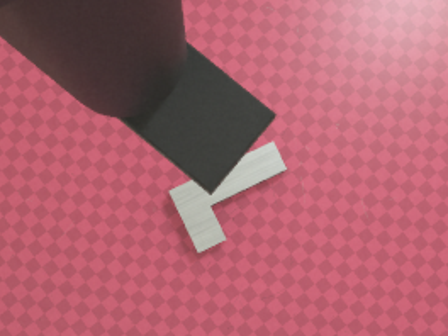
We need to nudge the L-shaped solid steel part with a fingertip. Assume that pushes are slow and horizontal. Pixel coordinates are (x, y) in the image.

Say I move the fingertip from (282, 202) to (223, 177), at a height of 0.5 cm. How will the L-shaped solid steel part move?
It slides, and turns counterclockwise by about 30° (seen from above).
